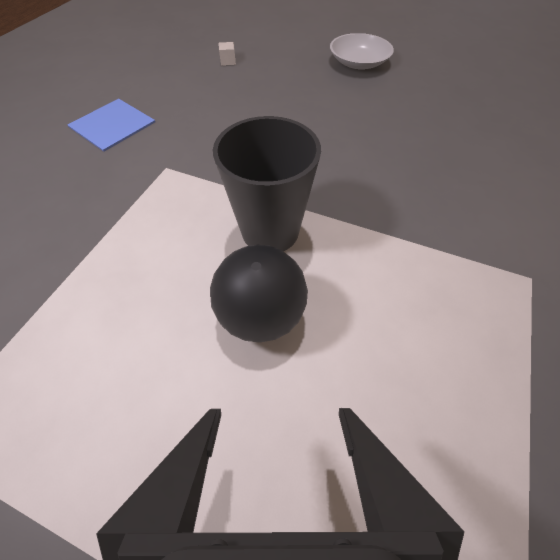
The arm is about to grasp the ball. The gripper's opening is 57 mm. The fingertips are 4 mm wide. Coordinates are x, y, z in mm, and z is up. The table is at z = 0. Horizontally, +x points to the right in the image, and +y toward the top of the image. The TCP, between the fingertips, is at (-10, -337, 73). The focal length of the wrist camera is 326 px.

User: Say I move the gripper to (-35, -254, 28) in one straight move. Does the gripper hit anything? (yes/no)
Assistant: yes

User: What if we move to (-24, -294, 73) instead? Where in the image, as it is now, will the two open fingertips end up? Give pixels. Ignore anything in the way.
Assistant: (202, 329) and (304, 329)

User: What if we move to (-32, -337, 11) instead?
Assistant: (201, 429) and (289, 428)
